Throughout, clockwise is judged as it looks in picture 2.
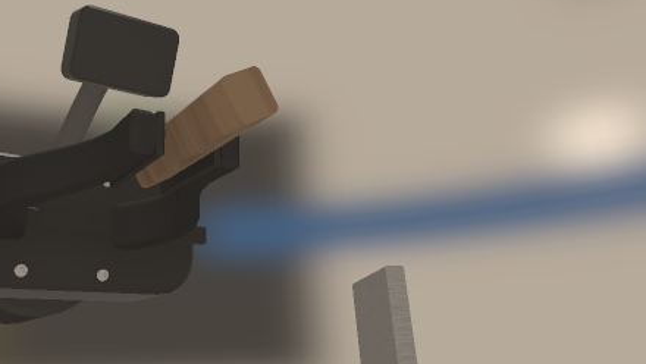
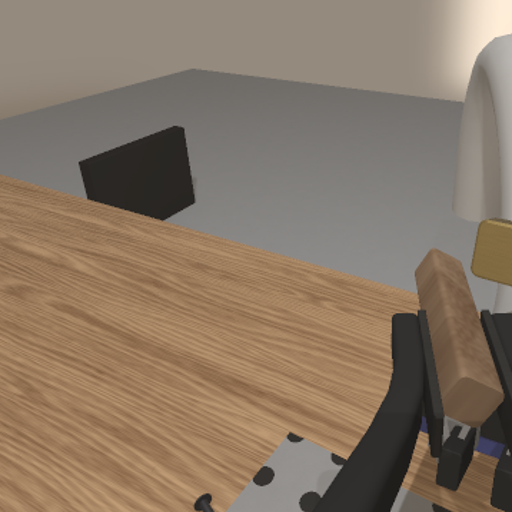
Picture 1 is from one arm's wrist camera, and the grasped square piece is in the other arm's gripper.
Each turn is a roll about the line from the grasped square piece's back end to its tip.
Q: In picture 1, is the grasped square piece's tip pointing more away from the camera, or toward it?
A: toward

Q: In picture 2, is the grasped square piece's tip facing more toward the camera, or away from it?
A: away

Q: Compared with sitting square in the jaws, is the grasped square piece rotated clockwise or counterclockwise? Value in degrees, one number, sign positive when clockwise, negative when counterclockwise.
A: 30
